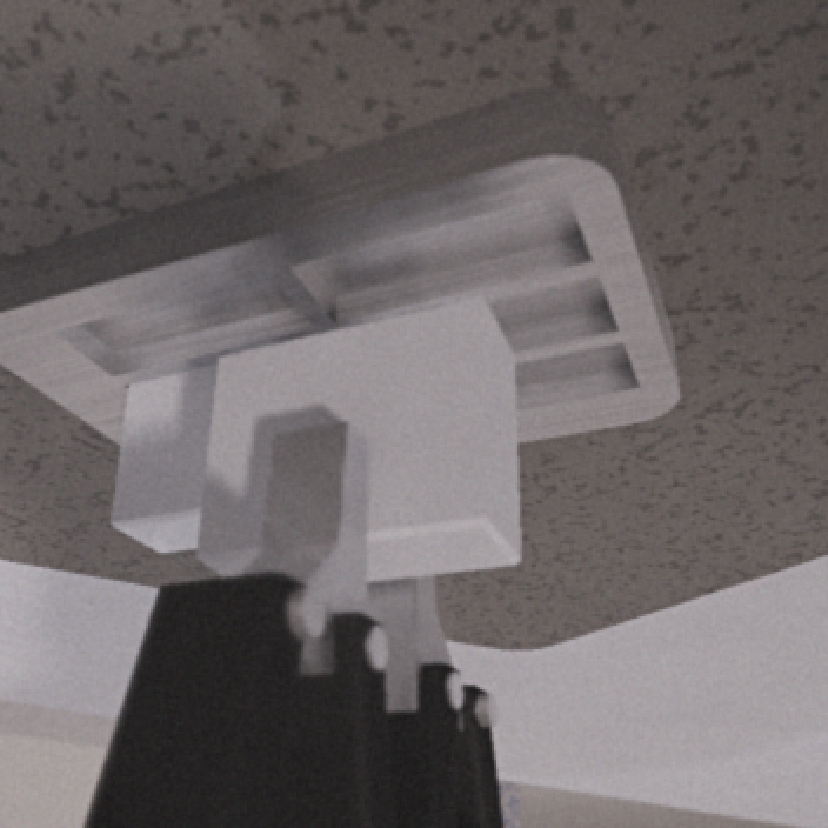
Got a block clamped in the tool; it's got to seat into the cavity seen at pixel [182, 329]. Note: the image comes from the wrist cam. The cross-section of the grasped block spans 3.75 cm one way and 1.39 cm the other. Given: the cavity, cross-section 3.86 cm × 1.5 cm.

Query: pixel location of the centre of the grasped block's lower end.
[364, 351]

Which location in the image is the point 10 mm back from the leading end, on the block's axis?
[361, 416]

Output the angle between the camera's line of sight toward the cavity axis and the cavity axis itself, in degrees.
57.7

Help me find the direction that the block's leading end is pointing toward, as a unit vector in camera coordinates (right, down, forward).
[0.05, -0.91, 0.42]

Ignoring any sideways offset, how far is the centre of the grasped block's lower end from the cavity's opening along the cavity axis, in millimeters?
12.3 mm

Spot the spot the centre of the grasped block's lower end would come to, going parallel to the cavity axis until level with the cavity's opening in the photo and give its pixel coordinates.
[366, 276]

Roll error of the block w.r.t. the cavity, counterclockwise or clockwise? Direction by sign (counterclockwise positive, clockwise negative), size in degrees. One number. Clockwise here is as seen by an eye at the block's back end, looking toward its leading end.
0.0

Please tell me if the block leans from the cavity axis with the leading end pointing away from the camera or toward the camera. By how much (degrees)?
1.4 deg away

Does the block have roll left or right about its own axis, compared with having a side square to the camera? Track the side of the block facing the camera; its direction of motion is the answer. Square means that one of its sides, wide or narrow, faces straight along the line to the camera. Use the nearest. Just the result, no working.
left

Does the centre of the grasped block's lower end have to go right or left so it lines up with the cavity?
left

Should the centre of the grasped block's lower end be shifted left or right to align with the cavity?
left

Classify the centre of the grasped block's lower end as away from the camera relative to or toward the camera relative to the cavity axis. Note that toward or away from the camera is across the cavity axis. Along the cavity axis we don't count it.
toward

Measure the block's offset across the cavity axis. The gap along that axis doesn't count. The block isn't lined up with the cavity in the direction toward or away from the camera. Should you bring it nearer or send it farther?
Farther
